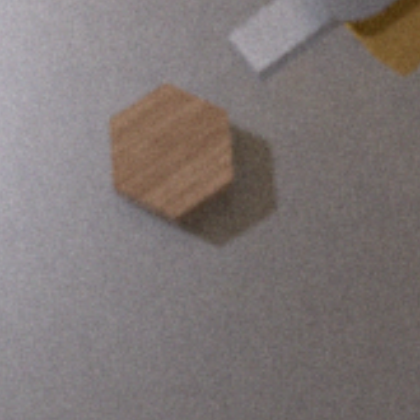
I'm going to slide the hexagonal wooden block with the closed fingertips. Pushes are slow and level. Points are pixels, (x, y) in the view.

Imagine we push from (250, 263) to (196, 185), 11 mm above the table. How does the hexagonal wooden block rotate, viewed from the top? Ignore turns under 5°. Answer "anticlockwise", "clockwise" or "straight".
straight

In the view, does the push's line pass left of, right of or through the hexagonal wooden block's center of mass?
Through it

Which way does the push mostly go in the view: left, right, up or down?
up
